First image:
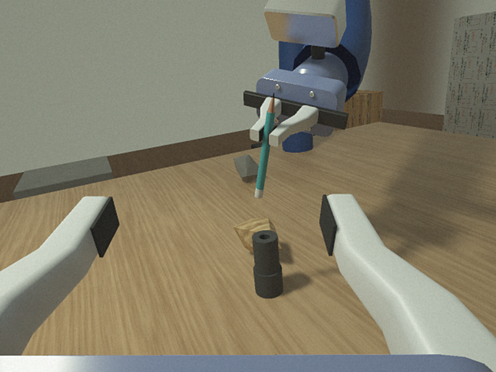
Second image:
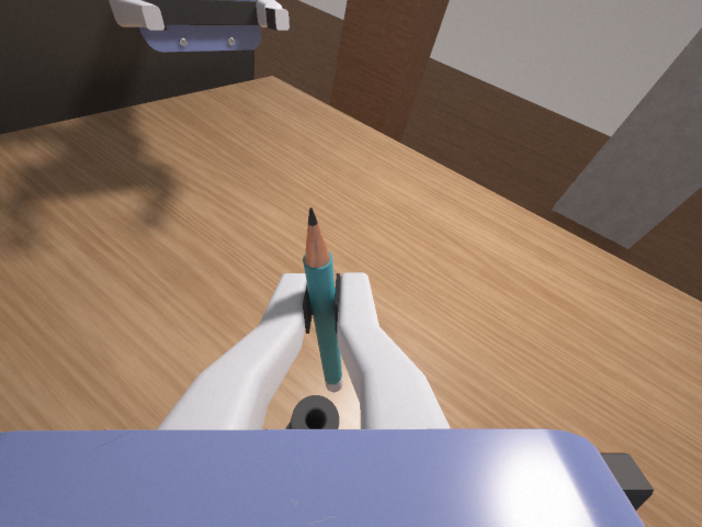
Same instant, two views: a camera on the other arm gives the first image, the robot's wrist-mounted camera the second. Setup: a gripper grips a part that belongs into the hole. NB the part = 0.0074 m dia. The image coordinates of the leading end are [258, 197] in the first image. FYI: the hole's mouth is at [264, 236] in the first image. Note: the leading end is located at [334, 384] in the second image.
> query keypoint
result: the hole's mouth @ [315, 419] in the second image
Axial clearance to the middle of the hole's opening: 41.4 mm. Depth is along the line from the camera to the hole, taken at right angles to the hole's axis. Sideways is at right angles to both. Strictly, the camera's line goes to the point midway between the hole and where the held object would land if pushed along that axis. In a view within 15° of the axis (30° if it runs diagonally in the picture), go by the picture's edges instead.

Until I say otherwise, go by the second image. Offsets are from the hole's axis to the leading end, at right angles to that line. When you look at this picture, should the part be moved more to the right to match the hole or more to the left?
left

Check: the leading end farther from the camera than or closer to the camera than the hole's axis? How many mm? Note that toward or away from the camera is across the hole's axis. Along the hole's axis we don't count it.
Farther, 2 mm

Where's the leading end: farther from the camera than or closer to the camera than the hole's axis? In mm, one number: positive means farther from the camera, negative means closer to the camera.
2

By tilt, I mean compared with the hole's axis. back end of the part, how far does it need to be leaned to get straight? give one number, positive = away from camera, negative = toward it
+6°

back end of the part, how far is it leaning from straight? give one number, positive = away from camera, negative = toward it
-6°

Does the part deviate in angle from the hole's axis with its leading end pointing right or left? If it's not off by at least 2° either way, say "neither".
Right

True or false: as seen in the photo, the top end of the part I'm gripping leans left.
True
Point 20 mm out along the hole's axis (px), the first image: [263, 217]
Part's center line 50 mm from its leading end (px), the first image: [266, 146]
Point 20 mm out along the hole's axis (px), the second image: [321, 405]
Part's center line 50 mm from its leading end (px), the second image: [326, 322]
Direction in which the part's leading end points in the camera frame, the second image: [0.01, 0.67, 0.75]
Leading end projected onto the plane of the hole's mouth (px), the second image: [320, 416]
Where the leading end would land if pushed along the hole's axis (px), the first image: [261, 236]
